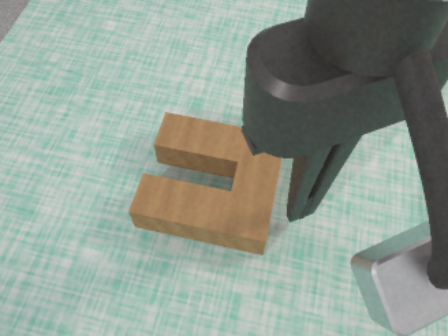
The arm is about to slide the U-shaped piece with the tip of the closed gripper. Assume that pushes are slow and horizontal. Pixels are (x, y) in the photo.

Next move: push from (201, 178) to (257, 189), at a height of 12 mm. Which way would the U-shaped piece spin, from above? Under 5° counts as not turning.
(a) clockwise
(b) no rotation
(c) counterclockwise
b
